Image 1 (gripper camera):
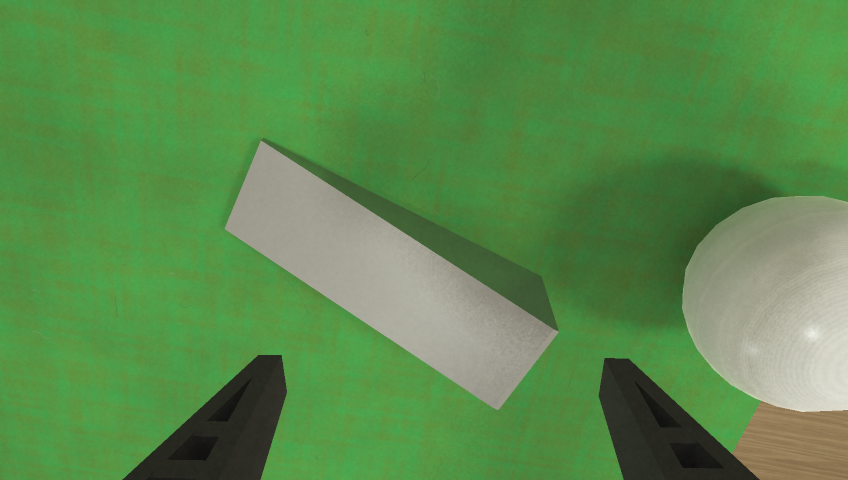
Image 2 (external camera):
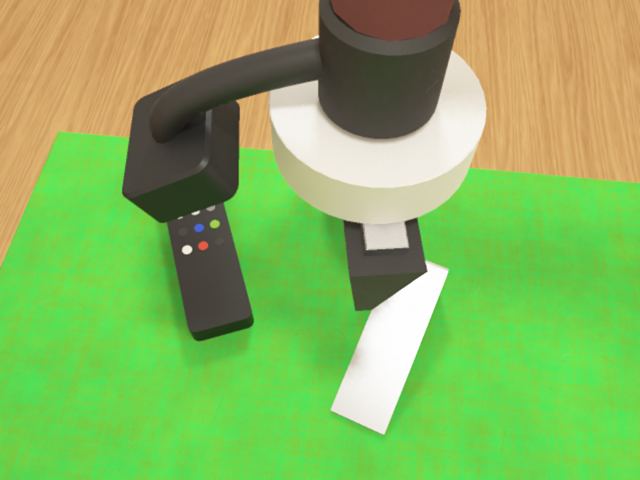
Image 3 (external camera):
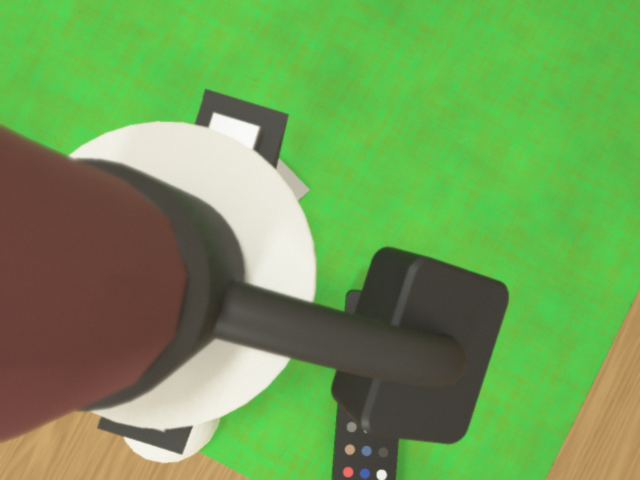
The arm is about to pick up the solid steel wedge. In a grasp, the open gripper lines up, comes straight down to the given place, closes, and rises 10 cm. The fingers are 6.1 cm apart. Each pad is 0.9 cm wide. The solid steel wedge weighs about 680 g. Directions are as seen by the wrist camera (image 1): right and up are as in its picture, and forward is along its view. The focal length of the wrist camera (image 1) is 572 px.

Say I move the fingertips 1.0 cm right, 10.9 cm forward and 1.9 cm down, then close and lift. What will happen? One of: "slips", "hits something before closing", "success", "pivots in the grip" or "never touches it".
slips
